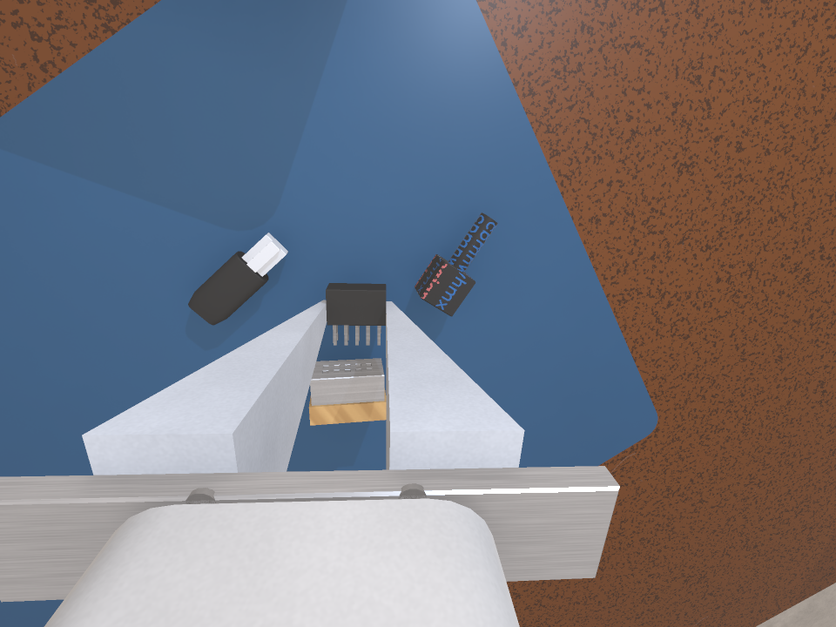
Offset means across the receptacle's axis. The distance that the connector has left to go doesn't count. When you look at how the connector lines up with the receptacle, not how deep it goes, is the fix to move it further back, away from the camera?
No
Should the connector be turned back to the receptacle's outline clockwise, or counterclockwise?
counterclockwise
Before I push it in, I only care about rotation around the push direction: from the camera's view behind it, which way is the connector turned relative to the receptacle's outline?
Clockwise
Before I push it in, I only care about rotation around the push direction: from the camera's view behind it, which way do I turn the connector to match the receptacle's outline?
Counterclockwise
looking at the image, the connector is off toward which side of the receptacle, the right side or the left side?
the right side
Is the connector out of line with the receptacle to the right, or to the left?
right
